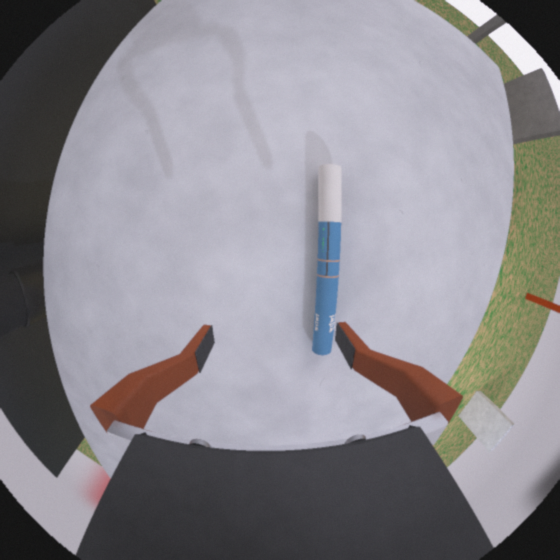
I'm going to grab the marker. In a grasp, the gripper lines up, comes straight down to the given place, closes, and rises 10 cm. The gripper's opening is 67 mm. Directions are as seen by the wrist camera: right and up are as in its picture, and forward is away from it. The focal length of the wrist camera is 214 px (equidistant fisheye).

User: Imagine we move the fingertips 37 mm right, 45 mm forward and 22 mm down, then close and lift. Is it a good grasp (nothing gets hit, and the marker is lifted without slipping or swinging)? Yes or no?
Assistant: No

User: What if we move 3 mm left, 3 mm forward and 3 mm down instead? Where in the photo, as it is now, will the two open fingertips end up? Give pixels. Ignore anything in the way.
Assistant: (210, 337) and (328, 335)

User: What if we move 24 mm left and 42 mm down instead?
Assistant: (183, 394) and (290, 399)

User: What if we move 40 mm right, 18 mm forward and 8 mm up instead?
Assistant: (285, 314) and (385, 309)

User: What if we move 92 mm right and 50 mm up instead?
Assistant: (379, 244) and (455, 249)

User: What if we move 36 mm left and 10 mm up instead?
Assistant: (157, 313) and (269, 314)

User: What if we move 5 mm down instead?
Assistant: (214, 342) and (335, 339)

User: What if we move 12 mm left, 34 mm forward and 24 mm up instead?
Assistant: (210, 288) and (306, 286)
